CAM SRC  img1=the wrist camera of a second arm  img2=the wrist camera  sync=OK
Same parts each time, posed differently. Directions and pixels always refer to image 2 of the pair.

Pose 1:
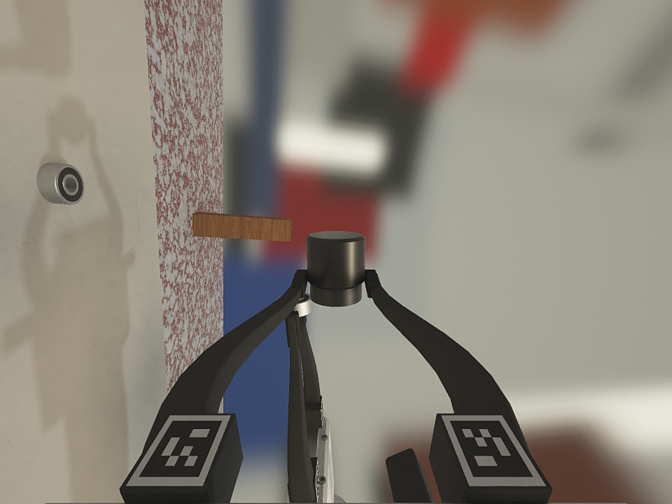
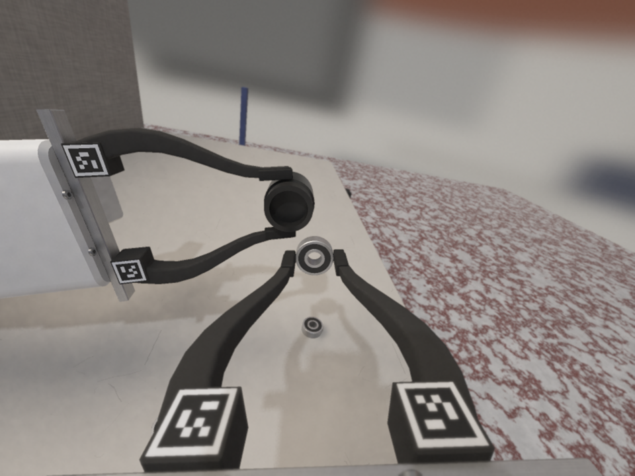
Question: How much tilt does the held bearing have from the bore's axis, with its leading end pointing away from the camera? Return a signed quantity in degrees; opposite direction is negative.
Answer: 3.8

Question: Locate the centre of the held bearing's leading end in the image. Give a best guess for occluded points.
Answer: (314, 253)

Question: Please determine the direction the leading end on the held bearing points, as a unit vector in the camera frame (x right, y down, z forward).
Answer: [-0.02, -0.37, 0.93]

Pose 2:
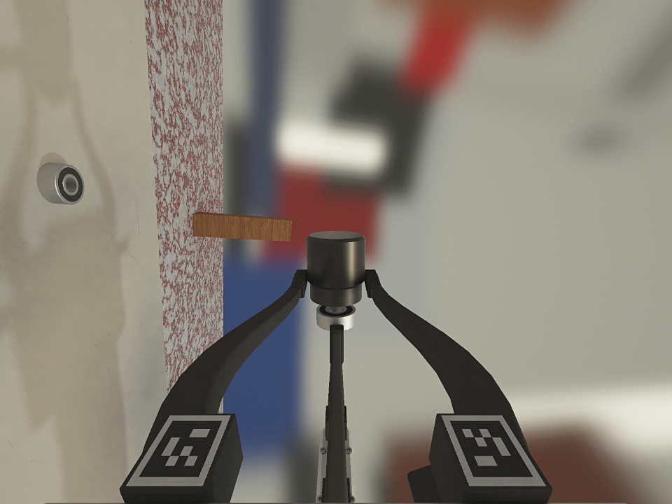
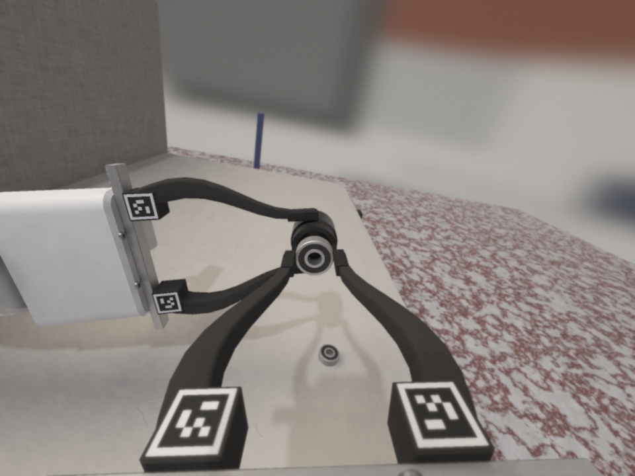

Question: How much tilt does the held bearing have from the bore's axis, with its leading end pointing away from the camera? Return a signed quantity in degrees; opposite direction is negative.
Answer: 0.0

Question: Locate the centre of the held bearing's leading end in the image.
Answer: (314, 253)

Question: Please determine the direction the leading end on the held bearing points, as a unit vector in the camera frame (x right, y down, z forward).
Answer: [-0.02, -0.37, 0.93]

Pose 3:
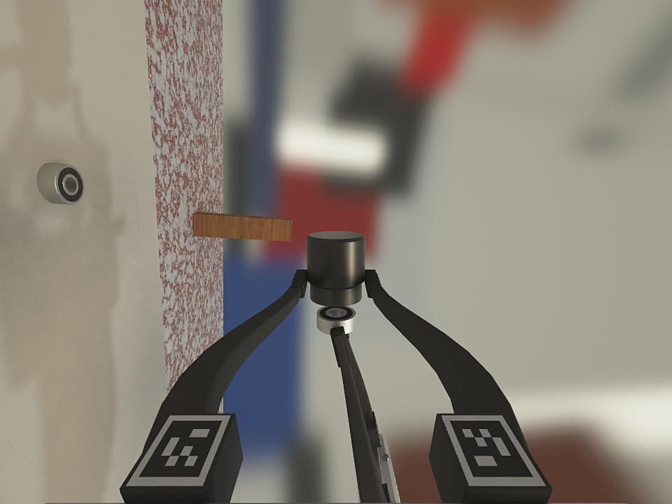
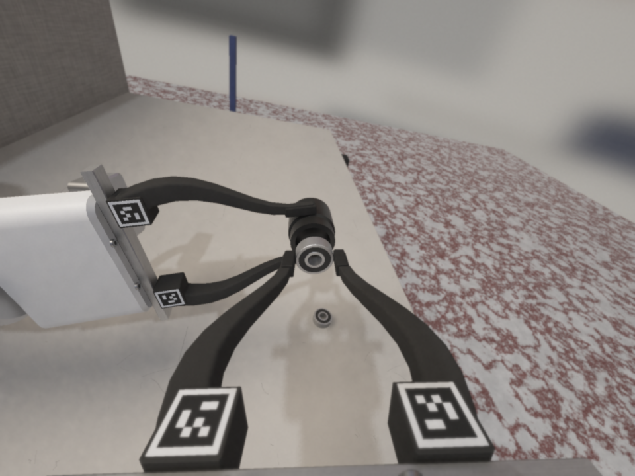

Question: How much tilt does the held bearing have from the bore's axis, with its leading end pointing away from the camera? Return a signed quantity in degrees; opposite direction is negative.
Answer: 0.0

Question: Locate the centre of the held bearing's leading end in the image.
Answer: (313, 251)

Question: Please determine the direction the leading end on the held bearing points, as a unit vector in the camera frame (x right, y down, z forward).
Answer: [-0.08, -0.56, 0.82]

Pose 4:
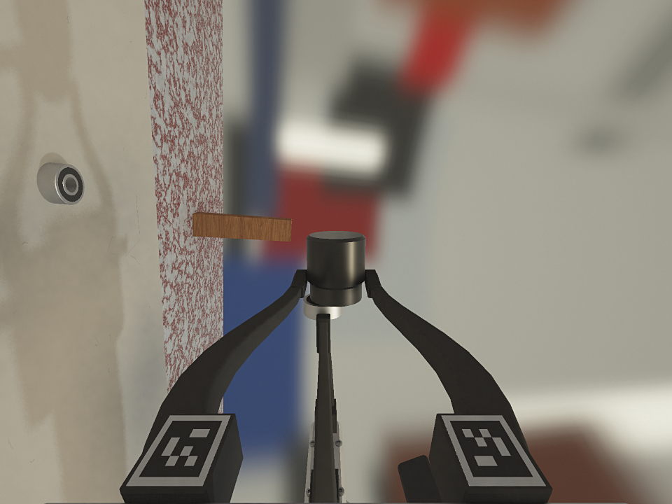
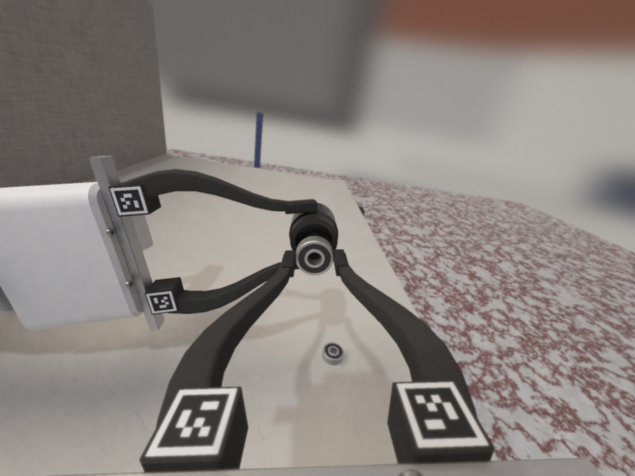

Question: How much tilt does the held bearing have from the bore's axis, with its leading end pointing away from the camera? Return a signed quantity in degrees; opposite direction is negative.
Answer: 0.0

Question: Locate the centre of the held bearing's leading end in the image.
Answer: (314, 253)

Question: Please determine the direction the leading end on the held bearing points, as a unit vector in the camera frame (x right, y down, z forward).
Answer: [-0.02, -0.37, 0.93]

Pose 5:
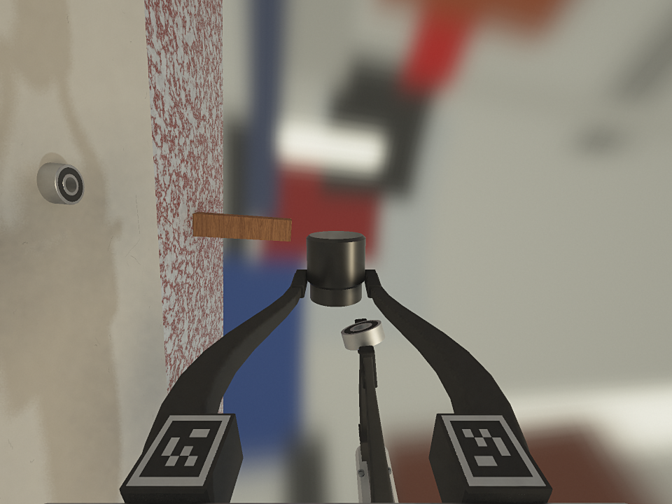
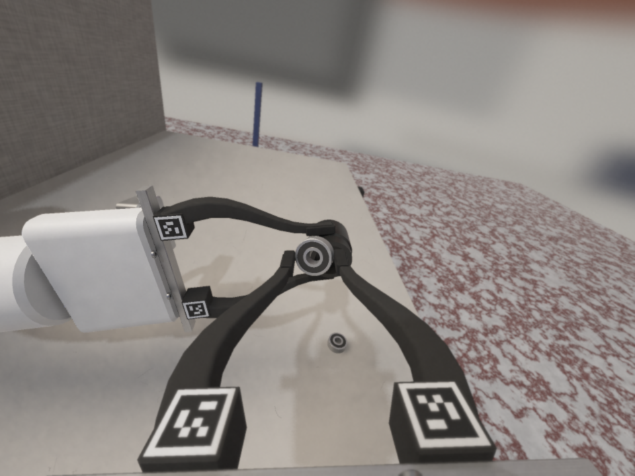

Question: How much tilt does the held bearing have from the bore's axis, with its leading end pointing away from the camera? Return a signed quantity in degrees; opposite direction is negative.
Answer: 17.0

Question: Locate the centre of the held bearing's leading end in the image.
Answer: (316, 254)

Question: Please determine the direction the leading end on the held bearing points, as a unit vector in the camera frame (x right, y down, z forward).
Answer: [0.22, -0.20, 0.96]
